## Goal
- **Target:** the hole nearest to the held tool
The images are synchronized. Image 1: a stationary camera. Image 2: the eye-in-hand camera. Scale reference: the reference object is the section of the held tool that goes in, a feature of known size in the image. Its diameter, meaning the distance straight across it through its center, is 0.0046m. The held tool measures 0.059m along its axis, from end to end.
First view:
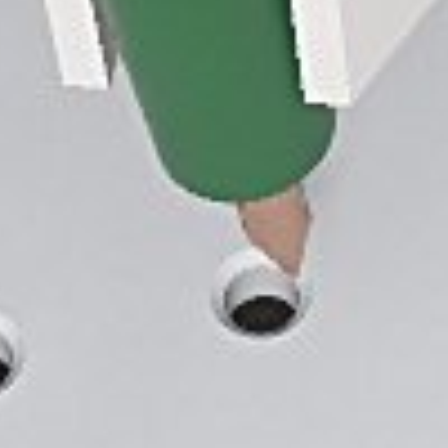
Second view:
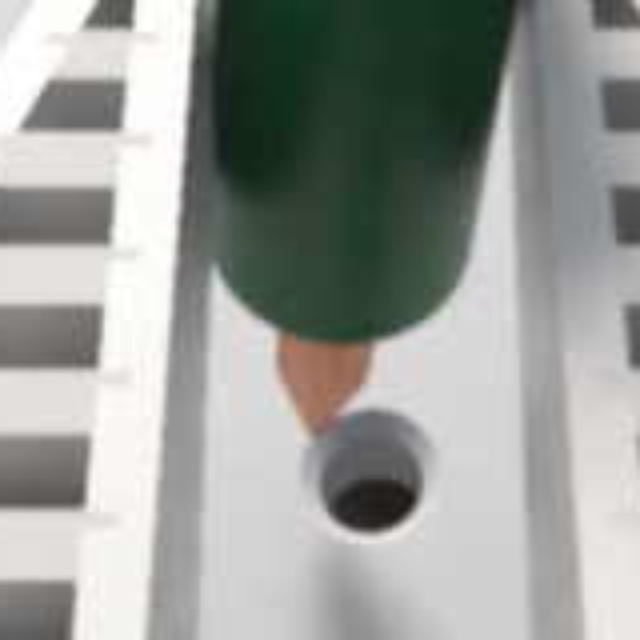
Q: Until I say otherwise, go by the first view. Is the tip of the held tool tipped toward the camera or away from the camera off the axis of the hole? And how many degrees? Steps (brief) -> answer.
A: Tip at (294, 274)
30 mm back along its center line: (213, 26)
If it were straight, that would be at (278, 37)
The difference has a component of 18.3 px away from the camera
At about 13.45 px/mm, that's 18.3 / 13.45 = 1.4 mm
Its back end leans asin(1.4 / 30) = 3° that way, so its tip points toward the camera
Answer: 3° toward
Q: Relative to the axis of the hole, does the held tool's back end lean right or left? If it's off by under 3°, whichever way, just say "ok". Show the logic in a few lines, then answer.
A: Tip at (294, 274)
30 mm back along its center line: (213, 26)
If it were straight, that would be at (278, 37)
The difference has a component of 63.9 px left
At about 16.06 px/mm, that's 63.9 / 16.06 = 4.0 mm
Its back end leans asin(4.0 / 30) = 8° that way, so its tip points right
Answer: left
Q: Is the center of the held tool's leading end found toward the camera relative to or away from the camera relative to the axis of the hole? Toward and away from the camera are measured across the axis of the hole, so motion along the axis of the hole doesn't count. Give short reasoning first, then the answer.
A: The first view: tip at (294, 274), hole at (261, 292)
The second view: tip at (314, 432), hole at (370, 474)
Let g be the gap along the axis, d the offset away from the first view's camera, and s the offset to the right in the first view
s ≈ 2.4 mm
In the first view it looks 1.0 mm out along the axis: 0.48 g + 0.88 d - 0.01 s = 1.0
In the second view it looks 2.3 mm out along the axis: 0.47 g - 0.88 d - 0.09 s = 2.3
Solving: g = 3.7 mm, d = -0.9 mm
Answer: toward
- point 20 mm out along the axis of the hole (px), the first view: (248, 143)
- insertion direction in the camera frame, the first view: [0.00, 0.61, 0.80]
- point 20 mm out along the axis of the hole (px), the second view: (341, 254)
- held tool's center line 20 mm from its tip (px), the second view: (341, 208)
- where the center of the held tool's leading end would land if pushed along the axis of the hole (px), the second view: (320, 470)
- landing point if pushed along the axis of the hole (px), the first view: (296, 300)
